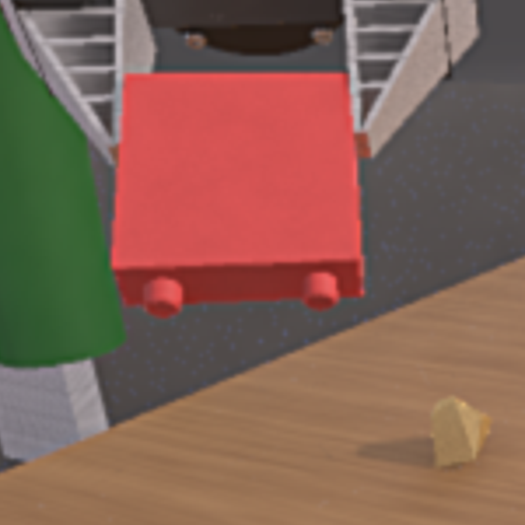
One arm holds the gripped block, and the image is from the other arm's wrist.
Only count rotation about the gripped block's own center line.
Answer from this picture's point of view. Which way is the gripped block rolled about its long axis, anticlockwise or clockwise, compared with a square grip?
clockwise

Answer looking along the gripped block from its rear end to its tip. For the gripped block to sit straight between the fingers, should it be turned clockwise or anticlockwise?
clockwise
